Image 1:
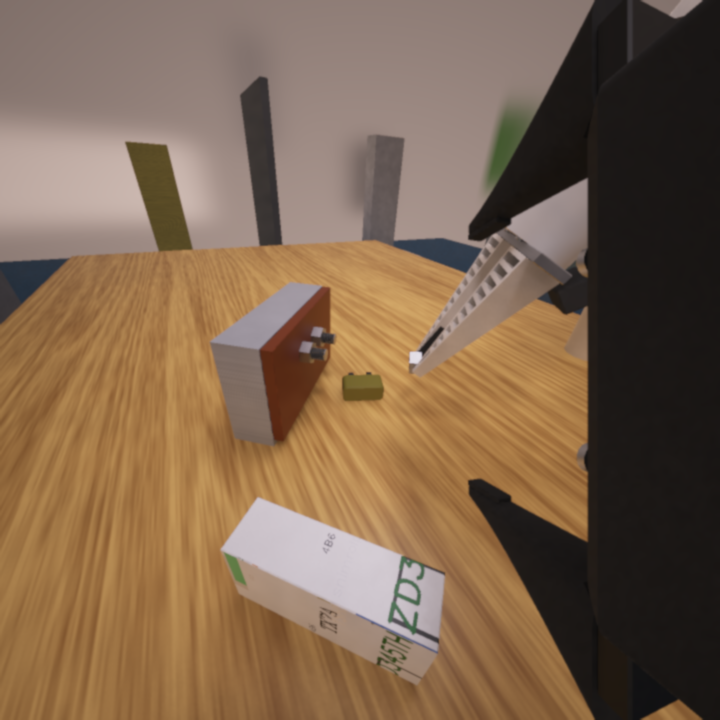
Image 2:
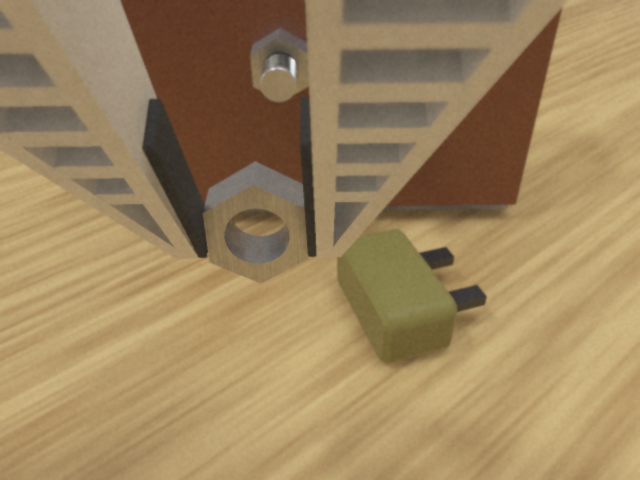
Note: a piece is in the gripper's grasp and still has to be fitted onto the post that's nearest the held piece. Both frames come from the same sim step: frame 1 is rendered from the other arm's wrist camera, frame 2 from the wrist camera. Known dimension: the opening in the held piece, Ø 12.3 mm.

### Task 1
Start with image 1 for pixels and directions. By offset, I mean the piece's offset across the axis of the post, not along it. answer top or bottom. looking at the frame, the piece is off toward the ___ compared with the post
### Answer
top

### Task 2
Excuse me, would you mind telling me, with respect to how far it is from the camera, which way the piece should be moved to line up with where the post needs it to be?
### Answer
Farther from the camera

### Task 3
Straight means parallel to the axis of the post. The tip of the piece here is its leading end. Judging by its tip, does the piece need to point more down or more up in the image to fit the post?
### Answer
up

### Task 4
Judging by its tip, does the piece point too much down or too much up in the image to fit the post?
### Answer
down
